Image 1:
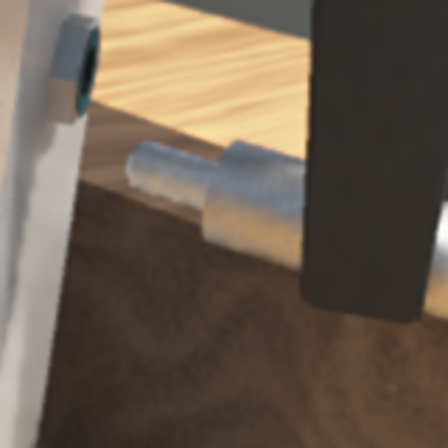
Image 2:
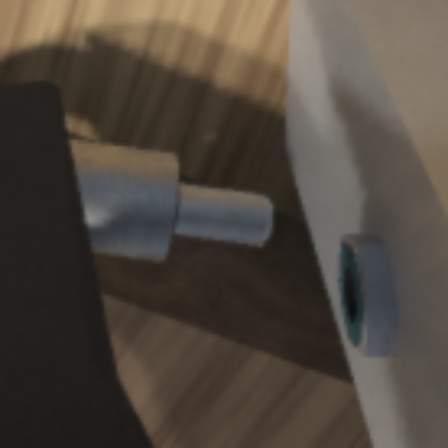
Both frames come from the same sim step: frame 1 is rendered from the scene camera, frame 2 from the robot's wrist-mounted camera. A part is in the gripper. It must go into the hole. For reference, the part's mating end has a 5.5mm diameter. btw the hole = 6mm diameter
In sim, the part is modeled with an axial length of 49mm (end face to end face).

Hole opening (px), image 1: (88, 72)
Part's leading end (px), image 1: (133, 162)
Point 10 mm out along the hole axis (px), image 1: (175, 89)
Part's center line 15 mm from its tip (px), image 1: (258, 201)
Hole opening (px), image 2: (350, 294)
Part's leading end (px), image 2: (268, 221)
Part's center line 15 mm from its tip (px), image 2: (131, 202)
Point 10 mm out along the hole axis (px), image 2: (252, 298)
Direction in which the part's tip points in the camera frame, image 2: [0.99, 0.14, -0.03]
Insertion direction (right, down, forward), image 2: [0.99, -0.06, -0.09]
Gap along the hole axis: 7.2 mm
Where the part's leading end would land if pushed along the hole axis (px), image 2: (335, 218)
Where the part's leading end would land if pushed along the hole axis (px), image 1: (70, 148)
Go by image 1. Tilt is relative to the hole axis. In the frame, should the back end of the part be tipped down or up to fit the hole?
up
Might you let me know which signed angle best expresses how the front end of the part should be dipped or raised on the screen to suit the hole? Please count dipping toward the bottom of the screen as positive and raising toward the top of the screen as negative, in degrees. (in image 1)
+5°
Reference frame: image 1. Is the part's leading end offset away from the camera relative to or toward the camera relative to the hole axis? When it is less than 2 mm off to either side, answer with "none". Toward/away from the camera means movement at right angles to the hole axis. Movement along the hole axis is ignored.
none
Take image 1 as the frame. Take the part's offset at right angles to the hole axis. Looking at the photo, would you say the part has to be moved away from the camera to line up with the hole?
Yes
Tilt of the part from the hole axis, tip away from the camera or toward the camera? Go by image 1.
Away
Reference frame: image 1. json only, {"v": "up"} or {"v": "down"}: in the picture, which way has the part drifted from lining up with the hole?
{"v": "down"}
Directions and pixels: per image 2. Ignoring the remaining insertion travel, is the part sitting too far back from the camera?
Yes.
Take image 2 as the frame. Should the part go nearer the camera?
Yes
